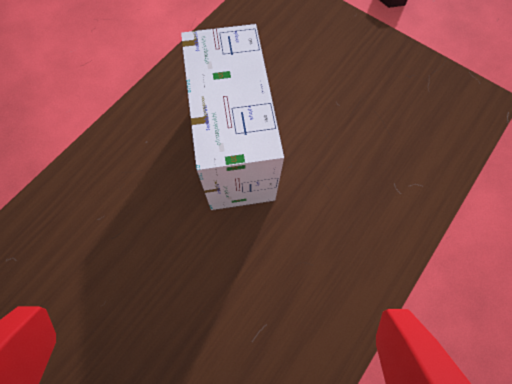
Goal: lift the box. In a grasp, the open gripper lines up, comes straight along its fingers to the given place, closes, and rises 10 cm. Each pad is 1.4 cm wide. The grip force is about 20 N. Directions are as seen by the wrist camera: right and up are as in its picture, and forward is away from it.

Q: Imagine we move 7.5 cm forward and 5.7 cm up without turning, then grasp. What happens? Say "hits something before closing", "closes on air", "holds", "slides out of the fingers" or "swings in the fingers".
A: holds

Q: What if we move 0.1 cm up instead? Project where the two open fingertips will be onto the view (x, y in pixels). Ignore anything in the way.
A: (51, 320) and (378, 322)

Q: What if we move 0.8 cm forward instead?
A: (65, 313) and (370, 315)
